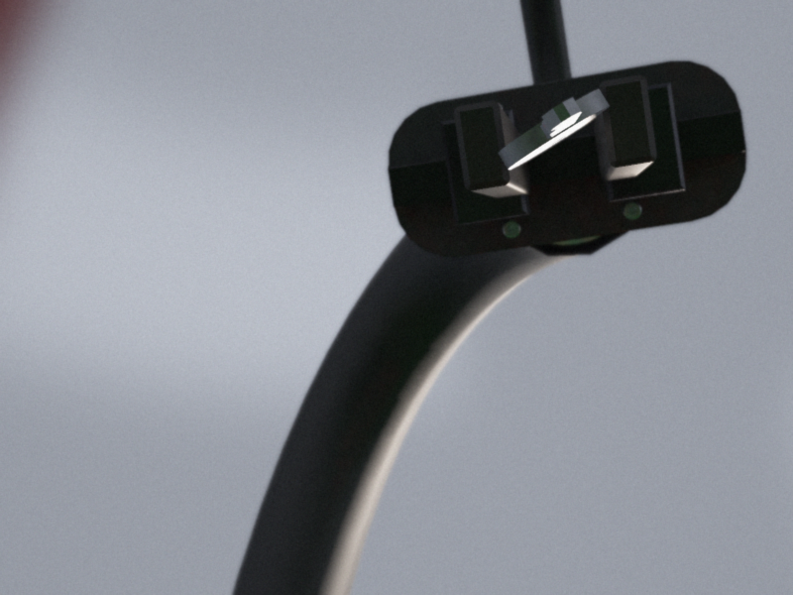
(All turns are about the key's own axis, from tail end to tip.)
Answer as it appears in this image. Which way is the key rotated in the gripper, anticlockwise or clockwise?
Anticlockwise
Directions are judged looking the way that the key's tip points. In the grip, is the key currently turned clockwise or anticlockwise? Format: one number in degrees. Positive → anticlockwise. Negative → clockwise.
-23
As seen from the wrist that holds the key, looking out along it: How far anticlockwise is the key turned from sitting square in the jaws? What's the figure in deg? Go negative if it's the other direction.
-23
